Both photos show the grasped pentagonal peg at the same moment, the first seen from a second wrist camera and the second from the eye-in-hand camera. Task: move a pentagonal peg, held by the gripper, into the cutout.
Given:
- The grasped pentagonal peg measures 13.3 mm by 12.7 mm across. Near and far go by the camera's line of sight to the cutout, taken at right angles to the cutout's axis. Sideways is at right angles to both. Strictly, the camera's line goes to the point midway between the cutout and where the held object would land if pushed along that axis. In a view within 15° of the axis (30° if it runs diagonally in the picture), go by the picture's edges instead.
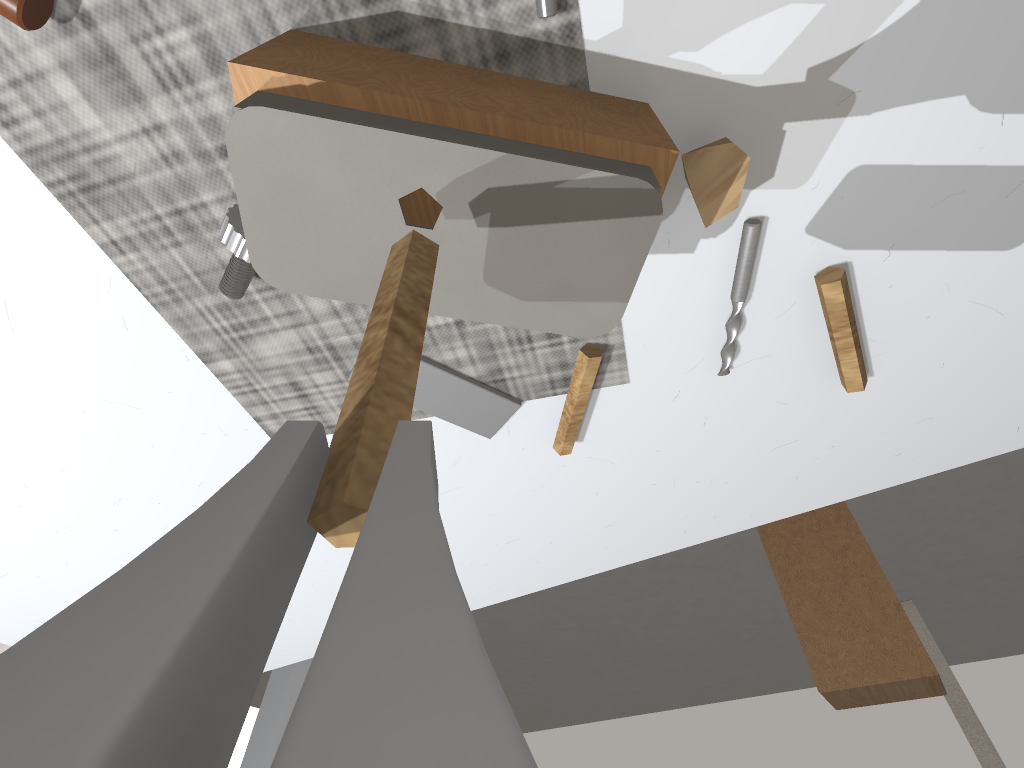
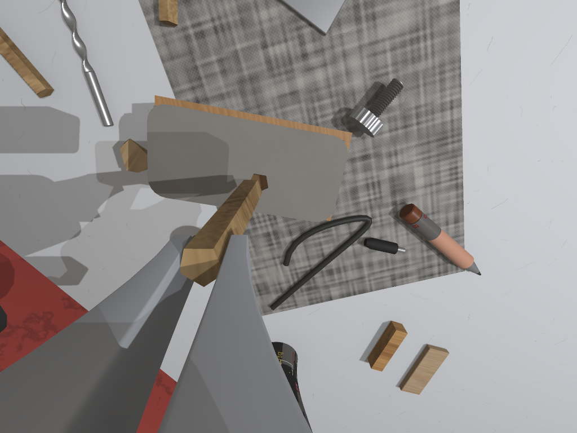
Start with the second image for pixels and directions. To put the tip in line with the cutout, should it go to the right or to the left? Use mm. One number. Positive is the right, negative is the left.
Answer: 2
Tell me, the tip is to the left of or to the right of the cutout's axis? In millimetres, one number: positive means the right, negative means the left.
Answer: -2
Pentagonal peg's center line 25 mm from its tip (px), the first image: (405, 302)
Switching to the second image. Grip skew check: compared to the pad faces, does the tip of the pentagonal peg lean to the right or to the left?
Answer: Right
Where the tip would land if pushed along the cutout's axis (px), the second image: (255, 180)
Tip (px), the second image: (251, 189)
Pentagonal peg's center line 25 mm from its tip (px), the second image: (243, 201)
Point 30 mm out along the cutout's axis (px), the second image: (254, 194)
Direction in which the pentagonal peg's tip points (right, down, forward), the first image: [-0.03, -0.68, 0.73]
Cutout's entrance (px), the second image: (258, 182)
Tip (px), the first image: (416, 252)
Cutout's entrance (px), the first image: (420, 210)
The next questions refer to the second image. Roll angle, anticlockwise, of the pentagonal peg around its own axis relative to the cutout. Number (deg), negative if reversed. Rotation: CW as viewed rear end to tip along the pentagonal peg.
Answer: 10
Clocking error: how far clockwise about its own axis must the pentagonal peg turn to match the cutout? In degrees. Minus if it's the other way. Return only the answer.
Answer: 10
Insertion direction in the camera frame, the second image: [-0.02, -0.35, 0.94]
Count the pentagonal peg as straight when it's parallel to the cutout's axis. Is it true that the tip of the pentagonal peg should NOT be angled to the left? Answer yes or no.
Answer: no
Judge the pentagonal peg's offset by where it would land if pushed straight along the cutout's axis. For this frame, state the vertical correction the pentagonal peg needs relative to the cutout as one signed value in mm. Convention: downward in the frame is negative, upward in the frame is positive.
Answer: -2 mm
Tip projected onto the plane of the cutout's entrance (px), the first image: (428, 215)
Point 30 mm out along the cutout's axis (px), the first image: (404, 258)
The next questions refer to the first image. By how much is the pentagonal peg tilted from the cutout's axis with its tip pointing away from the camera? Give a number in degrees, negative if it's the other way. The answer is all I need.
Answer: 1
